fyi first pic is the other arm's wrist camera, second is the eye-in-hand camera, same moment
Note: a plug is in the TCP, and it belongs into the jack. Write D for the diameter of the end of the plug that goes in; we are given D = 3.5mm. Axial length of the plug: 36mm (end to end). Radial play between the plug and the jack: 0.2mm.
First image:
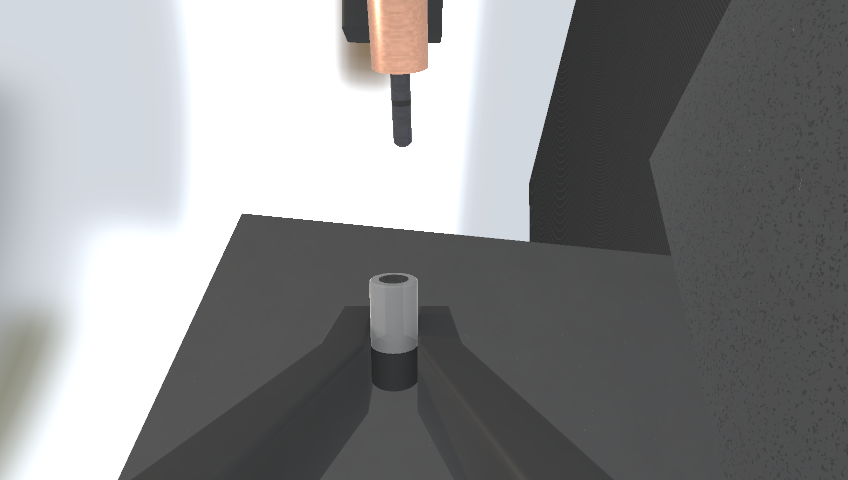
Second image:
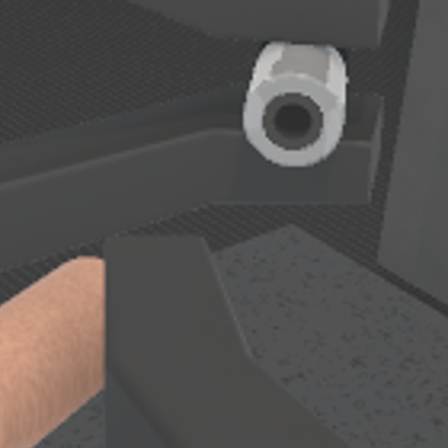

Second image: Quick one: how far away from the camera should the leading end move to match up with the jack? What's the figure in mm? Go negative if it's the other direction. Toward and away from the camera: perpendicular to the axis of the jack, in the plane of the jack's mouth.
-4.1
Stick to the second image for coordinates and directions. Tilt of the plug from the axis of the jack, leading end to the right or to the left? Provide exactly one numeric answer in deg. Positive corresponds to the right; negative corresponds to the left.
21
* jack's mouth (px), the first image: [393, 279]
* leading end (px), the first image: [402, 144]
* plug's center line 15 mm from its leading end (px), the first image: [399, 61]
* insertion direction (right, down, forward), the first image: [0.00, 0.98, 0.21]
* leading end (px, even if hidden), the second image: [179, 252]
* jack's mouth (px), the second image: [292, 121]
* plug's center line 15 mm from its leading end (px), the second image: [91, 318]
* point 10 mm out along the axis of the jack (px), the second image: [287, 155]
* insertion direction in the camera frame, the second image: [0.15, -0.26, 0.95]
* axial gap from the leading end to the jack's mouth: 28.8 mm
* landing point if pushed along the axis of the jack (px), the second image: [213, 139]
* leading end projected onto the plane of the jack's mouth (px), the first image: [404, 291]
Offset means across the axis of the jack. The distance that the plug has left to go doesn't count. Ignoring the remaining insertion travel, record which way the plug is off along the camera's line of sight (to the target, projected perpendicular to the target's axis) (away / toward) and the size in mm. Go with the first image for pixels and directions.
Toward, 8.5 mm
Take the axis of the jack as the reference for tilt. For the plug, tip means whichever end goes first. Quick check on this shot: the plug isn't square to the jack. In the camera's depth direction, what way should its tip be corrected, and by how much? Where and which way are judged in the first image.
Toward the camera, 21°
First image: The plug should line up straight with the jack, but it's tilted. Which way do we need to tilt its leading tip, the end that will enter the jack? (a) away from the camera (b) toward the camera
b
